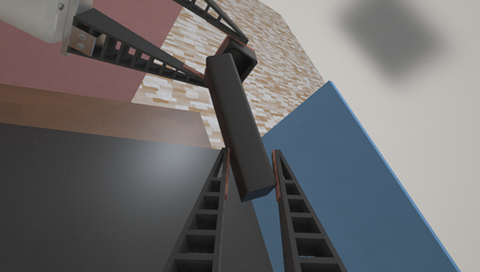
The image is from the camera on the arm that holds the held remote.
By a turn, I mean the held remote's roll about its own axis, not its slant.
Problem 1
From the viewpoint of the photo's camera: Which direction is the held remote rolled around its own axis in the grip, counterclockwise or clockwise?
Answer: clockwise
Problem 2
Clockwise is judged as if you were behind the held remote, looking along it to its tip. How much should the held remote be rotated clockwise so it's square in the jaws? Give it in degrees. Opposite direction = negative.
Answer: -4
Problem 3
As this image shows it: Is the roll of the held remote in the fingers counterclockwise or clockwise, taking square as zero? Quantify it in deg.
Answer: clockwise, 4 degrees
